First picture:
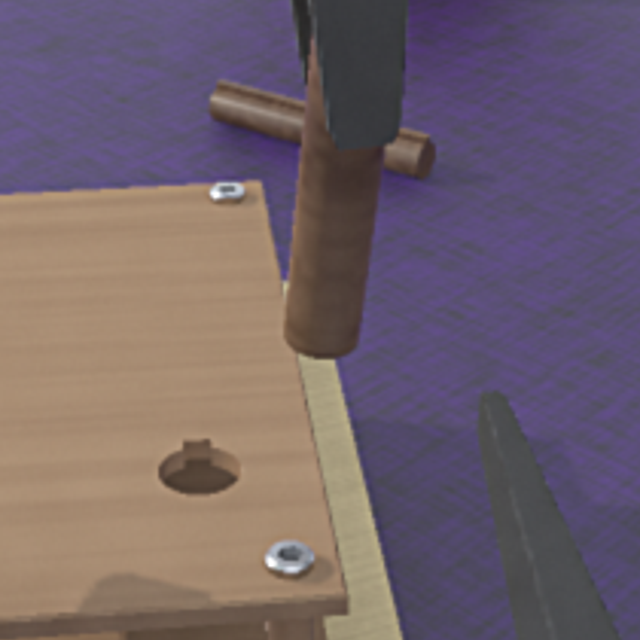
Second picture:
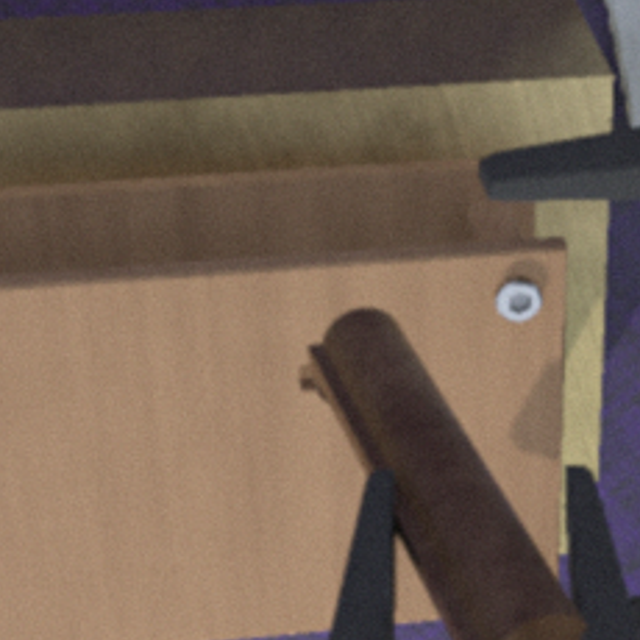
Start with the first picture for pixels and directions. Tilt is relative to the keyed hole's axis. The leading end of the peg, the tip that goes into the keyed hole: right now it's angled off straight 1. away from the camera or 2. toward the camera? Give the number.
1
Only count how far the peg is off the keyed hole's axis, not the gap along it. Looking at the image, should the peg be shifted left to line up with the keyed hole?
Yes
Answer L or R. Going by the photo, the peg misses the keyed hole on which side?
R
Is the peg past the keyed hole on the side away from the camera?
Yes
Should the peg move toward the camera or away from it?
toward
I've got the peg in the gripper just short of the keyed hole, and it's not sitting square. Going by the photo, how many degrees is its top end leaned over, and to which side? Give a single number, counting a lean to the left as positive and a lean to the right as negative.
-4.5°
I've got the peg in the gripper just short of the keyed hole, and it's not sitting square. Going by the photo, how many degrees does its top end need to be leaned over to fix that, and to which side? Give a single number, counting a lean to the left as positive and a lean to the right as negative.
4.5°
